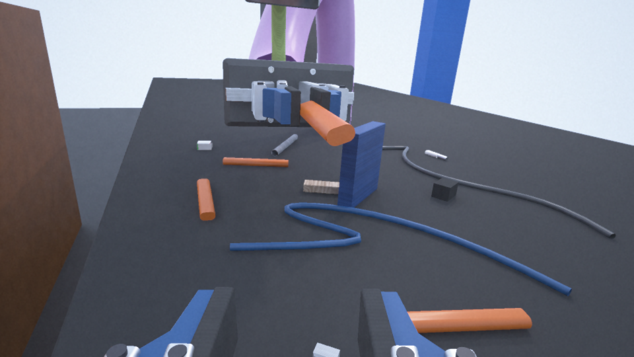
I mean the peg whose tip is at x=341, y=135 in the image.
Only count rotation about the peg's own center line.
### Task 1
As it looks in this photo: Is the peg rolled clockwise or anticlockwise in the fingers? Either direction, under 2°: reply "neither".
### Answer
anticlockwise

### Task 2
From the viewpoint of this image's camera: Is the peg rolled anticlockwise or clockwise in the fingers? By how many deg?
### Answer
anticlockwise, 20°

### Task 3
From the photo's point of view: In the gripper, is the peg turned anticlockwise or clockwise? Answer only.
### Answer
anticlockwise
